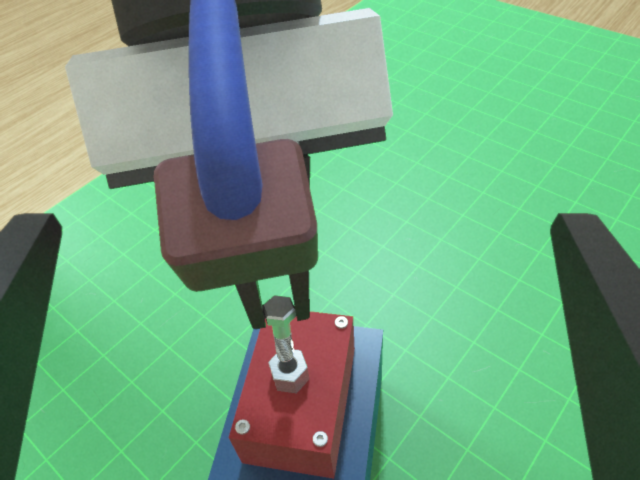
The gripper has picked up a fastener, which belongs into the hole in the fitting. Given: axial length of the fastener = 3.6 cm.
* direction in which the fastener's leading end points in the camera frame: [0.04, 0.71, 0.70]
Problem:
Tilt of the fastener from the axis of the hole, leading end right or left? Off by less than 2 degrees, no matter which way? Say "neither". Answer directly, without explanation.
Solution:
left
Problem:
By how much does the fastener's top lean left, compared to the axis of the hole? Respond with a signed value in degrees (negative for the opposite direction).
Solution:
-3.1
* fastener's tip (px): (285, 354)
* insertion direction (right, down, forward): [0.07, 0.65, 0.75]
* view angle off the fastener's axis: 34.0 degrees
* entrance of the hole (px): (287, 364)
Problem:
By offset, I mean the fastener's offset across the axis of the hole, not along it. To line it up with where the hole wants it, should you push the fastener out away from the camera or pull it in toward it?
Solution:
Push out
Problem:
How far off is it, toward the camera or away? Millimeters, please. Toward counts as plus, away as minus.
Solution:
+1.8 mm
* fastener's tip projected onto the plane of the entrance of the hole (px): (288, 367)
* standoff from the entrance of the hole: 12.2 mm
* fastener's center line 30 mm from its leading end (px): (279, 314)
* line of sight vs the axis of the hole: 29.0 degrees
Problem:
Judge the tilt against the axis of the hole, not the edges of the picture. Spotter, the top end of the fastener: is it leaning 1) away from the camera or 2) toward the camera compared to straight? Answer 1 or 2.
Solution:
1
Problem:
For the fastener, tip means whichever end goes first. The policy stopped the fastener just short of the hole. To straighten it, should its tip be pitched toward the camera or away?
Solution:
Its tip should be pitched away from the camera.
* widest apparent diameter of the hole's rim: 19 px
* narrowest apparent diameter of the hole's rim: 17 px
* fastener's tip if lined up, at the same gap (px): (284, 351)
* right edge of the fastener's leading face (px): (293, 353)
